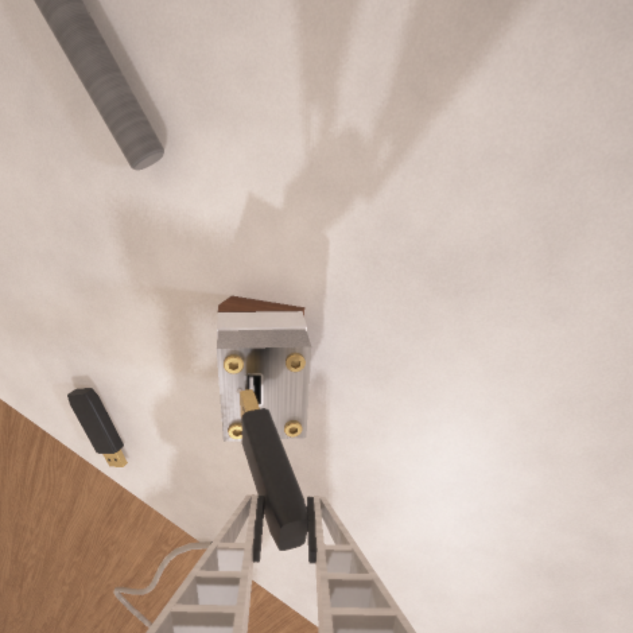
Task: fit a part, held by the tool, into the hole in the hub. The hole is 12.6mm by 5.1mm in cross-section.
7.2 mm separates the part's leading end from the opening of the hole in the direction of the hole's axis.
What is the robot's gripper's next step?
Tilt the part's back end 12° left and 12° towards the camera, pivoting on its leading end. Move the part 3 mm right. Then guide it straight in.
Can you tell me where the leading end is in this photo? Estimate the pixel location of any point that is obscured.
x=246, y=402
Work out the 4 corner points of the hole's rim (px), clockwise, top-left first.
x=246, y=375, x=261, y=374, x=261, y=404, x=247, y=404
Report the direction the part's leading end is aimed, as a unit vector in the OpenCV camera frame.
[-0.30, -0.69, 0.66]
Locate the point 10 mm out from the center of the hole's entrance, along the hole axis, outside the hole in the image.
x=255, y=405
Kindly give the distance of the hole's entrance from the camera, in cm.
16.1 cm
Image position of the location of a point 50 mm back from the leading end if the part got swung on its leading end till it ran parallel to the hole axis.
x=249, y=510
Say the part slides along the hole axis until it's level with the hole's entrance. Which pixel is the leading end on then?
x=245, y=391
